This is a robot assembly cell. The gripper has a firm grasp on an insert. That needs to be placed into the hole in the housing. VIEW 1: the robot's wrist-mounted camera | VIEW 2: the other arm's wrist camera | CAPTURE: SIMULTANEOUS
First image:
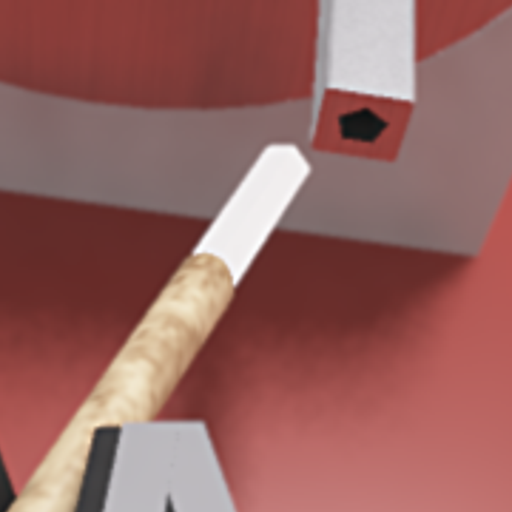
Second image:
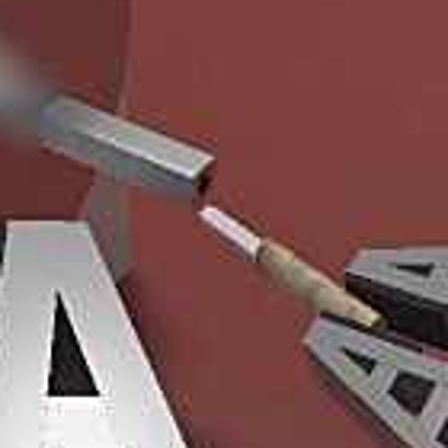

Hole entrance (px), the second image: (204,183)
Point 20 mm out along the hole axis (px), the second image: (312,228)
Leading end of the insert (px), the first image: (287,162)

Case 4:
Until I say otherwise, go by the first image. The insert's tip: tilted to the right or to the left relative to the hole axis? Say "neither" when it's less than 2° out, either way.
Right
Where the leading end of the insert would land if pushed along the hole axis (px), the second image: (186,205)
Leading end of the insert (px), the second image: (207,214)
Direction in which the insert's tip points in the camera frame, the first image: [0.30, -0.60, 0.74]
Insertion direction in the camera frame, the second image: [-0.84, -0.29, 0.46]
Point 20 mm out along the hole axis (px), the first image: (354,344)
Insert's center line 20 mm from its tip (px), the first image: (165,342)
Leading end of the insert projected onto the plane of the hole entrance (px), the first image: (290,122)
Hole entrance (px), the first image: (361,126)

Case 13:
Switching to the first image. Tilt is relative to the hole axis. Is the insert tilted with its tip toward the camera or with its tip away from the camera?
It's tilted 10° with its tip away from the camera.
